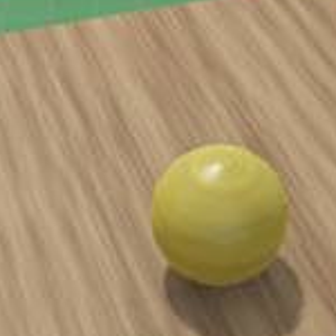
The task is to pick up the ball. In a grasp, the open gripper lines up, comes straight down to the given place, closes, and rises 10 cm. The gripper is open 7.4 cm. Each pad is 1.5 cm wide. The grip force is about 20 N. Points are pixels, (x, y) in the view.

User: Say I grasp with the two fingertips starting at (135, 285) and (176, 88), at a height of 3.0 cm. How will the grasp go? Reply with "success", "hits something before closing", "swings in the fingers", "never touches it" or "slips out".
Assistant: slips out
